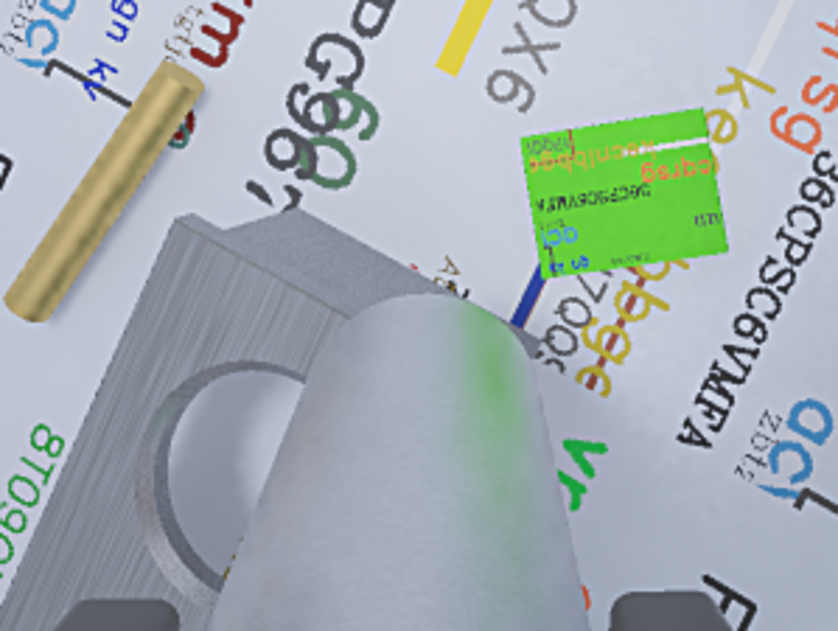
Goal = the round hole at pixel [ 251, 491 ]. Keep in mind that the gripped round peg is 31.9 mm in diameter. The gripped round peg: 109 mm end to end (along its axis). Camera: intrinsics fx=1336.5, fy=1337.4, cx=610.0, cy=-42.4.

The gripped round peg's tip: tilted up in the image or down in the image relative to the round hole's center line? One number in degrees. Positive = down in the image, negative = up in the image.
-1
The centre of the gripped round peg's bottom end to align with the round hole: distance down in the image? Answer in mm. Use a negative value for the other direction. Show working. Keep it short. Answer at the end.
Tip at (422, 409), round hole at (251, 491)
Gap along the axis ≈ 10.8 mm
Pushed straight in, it lands at (448, 388)
Its miss has a component of 116.9 px up in the image
Scale that way ≈ 7.04 px/mm
Offset = 116.9 / 7.04 = 16.6 mm
Answer: +16.6
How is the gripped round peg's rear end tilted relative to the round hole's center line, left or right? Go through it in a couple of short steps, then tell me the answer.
Tip at (422, 409)
50 mm back along its center line: (408, 564)
If it were straight, that would be at (246, 552)
The difference has a component of 152.3 px right
At about 9.59 px/mm, that's 152.3 / 9.59 = 15.9 mm
Its rear end leans asin(15.9 / 50) = 19° that way, so its tip points left
Answer: right
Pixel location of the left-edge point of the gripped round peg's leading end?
(317, 413)
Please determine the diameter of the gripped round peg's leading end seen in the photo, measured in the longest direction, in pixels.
213 px
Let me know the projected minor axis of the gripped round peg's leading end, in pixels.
203 px
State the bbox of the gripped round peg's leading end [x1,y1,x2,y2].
[317, 305, 525, 514]
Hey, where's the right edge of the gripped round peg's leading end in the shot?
(525, 405)
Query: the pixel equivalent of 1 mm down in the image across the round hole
7.0
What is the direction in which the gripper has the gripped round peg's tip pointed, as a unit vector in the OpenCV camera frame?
[-0.11, 0.03, 0.99]
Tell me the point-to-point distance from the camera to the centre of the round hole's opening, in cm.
21.7 cm
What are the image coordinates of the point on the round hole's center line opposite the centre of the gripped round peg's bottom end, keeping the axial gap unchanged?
(214, 518)
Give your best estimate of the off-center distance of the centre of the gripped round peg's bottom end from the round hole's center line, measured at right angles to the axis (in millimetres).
34.5 mm
